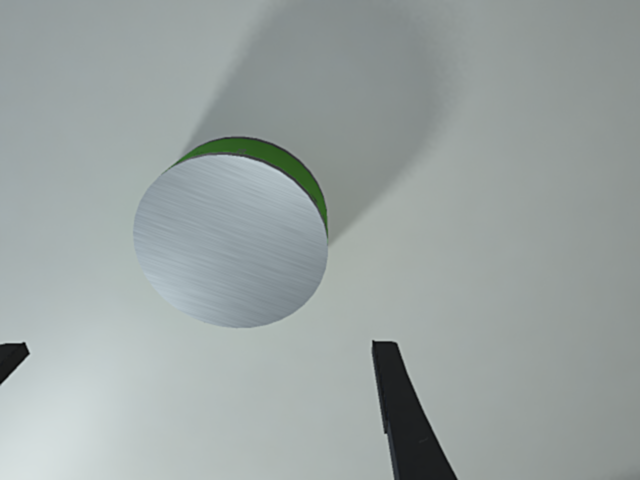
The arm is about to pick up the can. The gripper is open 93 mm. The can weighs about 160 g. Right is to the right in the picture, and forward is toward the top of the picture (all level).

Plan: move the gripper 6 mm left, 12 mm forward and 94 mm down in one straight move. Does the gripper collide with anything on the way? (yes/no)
no

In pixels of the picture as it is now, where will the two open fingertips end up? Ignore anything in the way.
[140, 189] and [339, 187]

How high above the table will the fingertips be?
13 mm
